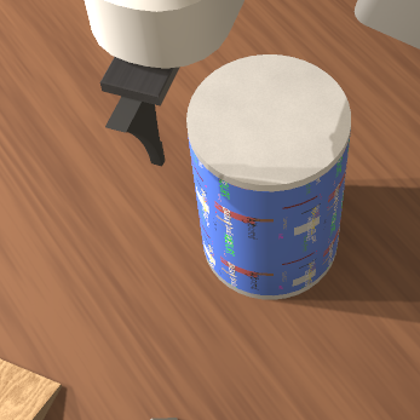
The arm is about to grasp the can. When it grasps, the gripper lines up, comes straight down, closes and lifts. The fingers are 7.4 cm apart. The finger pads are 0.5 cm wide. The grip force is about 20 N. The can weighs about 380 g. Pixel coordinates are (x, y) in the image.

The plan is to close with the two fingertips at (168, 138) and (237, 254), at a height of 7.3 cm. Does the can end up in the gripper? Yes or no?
No
